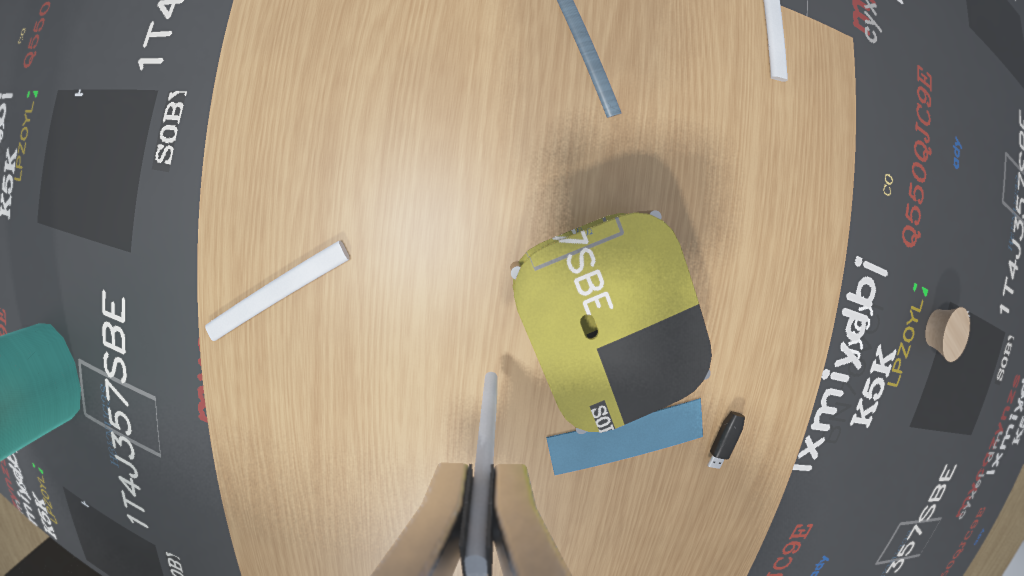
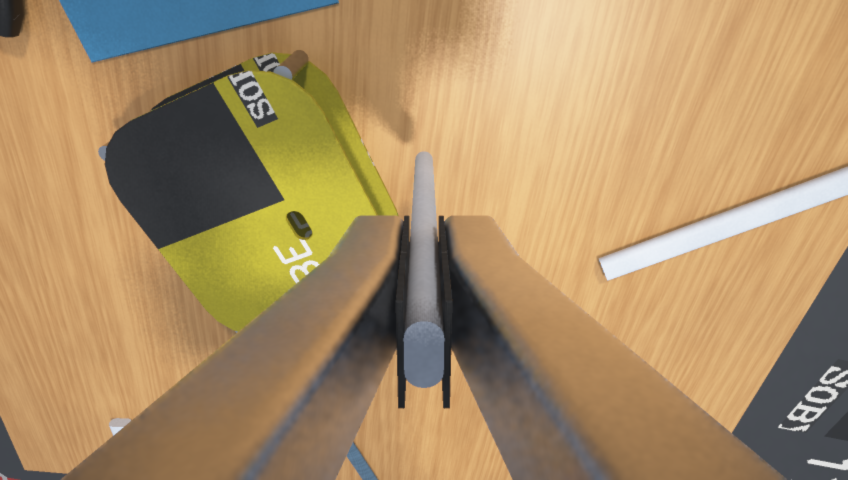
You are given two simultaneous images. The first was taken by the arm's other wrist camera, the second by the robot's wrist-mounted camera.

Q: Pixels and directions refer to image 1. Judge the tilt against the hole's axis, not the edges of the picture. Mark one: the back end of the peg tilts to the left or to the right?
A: left
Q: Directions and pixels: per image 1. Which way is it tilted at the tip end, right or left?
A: right
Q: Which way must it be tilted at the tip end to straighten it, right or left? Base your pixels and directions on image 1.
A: left
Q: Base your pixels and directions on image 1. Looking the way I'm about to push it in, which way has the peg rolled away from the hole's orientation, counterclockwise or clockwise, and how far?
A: Clockwise, 23°.
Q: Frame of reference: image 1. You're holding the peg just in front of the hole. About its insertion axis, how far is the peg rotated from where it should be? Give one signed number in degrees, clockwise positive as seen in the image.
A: +23°
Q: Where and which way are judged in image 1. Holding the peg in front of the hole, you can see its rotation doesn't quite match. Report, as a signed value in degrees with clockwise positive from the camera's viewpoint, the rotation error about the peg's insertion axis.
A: +23 degrees
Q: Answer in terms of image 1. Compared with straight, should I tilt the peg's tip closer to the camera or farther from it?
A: Farther from the camera.
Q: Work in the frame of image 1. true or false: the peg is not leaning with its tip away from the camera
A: true
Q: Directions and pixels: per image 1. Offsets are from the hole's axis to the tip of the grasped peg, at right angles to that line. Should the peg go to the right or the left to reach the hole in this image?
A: The right
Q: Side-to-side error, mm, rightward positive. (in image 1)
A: -41.8 mm
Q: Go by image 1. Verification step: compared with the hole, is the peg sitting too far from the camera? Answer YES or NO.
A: YES
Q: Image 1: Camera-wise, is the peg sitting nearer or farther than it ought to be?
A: farther
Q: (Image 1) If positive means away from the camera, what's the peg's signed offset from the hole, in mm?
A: +9.9 mm
